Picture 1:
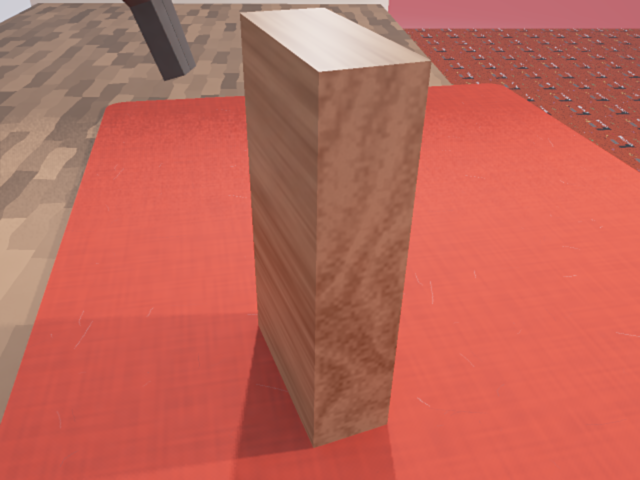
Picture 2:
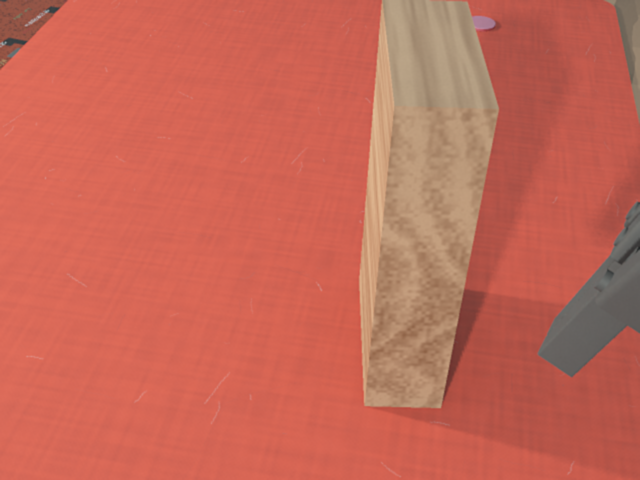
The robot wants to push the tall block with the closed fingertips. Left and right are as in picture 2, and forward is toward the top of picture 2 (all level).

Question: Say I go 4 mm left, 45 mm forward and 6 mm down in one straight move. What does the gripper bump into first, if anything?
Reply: Nothing
